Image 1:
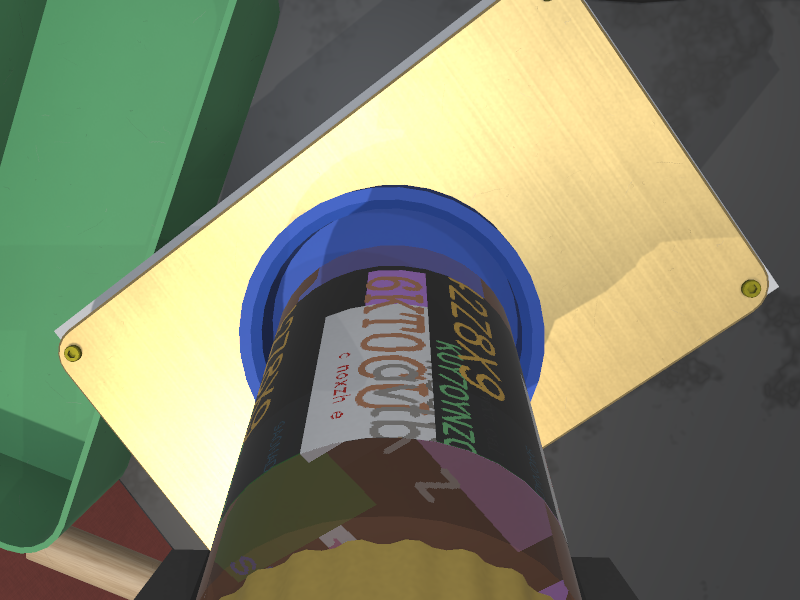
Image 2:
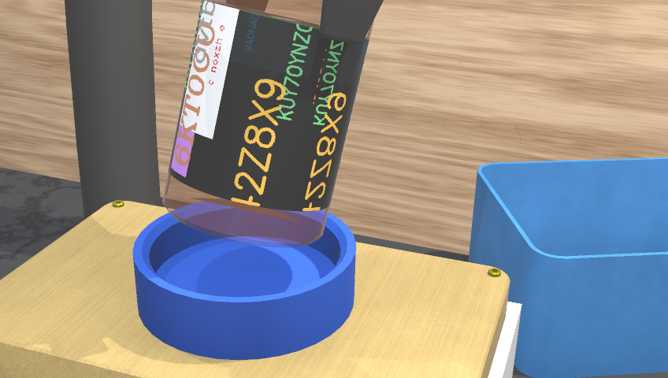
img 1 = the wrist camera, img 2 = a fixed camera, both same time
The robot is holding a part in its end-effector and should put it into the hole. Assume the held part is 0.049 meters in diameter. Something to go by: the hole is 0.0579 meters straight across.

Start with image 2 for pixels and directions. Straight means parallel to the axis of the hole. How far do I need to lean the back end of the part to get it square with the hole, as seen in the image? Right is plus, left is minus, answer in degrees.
-13°

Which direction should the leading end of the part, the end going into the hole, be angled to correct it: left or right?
right

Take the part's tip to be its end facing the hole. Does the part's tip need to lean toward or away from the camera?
It needs to lean away from the camera.

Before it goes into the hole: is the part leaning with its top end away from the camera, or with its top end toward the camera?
away

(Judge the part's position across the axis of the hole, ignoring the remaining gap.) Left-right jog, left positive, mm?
-1 mm

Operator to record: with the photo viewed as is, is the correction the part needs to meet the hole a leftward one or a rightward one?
Rightward

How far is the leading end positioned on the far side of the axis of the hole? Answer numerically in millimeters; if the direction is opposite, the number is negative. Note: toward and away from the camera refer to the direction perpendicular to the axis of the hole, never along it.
1

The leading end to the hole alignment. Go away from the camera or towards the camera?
towards
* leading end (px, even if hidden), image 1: [394, 348]
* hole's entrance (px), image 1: [389, 341]
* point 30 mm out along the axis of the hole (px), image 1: [377, 380]
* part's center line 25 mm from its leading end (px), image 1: [392, 420]
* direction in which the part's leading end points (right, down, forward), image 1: [0.01, -0.45, 0.89]
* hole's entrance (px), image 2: [245, 242]
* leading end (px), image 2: [242, 221]
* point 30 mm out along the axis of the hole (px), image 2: [243, 151]
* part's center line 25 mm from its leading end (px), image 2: [260, 141]
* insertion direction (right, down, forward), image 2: [-0.02, 0.91, 0.42]
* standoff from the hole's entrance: 7 mm
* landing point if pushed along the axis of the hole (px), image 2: [243, 241]
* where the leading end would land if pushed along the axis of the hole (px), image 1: [396, 341]
